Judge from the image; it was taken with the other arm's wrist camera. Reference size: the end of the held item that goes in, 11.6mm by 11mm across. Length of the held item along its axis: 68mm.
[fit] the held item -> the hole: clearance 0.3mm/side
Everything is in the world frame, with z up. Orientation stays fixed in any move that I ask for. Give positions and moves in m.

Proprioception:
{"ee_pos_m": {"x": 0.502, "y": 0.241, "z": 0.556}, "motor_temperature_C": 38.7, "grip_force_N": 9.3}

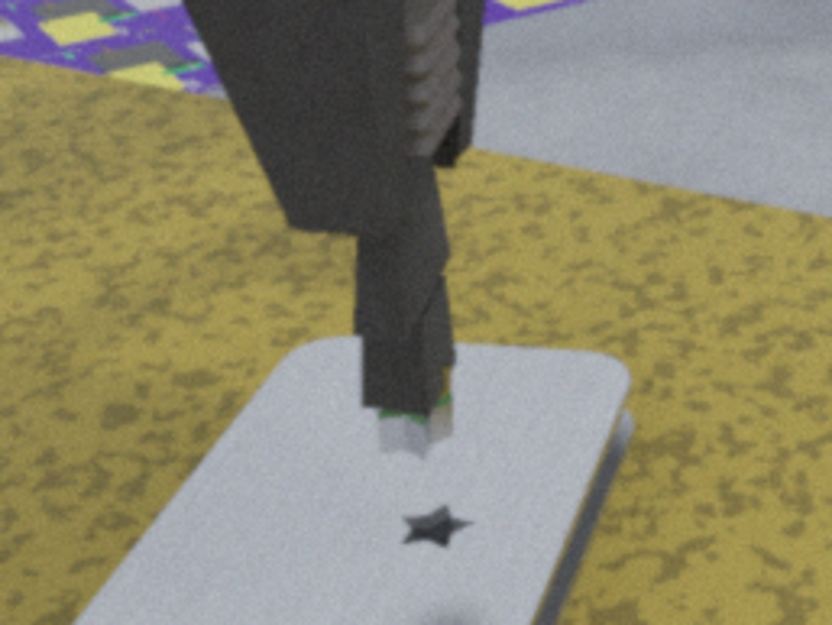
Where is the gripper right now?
{"x": 0.502, "y": 0.241, "z": 0.556}
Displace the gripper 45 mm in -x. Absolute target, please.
{"x": 0.457, "y": 0.241, "z": 0.556}
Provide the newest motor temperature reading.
38.7 C
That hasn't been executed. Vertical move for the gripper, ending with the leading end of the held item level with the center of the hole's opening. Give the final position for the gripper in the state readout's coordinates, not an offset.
{"x": 0.502, "y": 0.241, "z": 0.538}
